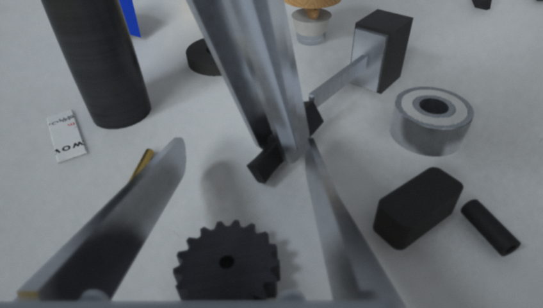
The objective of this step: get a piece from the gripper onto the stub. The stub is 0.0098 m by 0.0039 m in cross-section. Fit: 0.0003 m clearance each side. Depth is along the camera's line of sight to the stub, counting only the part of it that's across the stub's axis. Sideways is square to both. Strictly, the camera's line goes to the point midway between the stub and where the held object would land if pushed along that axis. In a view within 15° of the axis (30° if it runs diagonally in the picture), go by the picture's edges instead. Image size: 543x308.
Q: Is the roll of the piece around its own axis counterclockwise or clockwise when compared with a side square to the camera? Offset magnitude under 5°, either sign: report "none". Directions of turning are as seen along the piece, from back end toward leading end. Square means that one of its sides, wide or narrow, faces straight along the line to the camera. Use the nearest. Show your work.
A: Across its leading end, its midline runs from (307,100) to (318,122)
Square to the camera, that would run from (303,102) to (322,120)
So it's rolled about 30° clockwise
=> Clockwise
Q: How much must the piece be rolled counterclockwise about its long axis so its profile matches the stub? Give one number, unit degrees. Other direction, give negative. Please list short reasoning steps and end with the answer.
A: Across its leading end, its midline runs from (307,100) to (318,122)
Matched to the stub, that would run from (312,101) to (313,121)
So it's rolled about 27° counterclockwise
=> -27
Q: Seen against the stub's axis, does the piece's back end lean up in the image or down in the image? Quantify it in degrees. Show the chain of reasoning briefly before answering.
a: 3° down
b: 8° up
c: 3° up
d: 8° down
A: Leading end at (313,111)
50 mm back along its center line: (259,170)
If it were straight, that would be at (254,157)
The difference has a component of 13.4 px down in the image
At about 2.0 px/mm, that's 13.4 / 2.0 = 6.7 mm
Its back end leans asin(6.7 / 50) = 8° that way, so its leading end points up in the image
=> d
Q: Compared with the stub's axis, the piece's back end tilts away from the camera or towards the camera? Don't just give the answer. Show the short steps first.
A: Leading end at (313,111)
50 mm back along its center line: (259,170)
If it were straight, that would be at (254,157)
The difference has a component of 4.5 px away from the camera
At about 1.04 px/mm, that's 4.5 / 1.04 = 4.3 mm
Its back end leans asin(4.3 / 50) = 5° that way, so its leading end points towards the camera
=> Away
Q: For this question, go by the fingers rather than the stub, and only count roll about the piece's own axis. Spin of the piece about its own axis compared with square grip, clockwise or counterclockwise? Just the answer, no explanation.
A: Counterclockwise
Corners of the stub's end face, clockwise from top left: (309,96), (311,97), (311,109), (308,108)
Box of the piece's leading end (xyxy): [301, 100, 324, 122]
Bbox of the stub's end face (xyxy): [308, 96, 311, 109]
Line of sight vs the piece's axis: 53°
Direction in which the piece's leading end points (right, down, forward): [0.59, -0.65, 0.48]
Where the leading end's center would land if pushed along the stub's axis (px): (314,110)
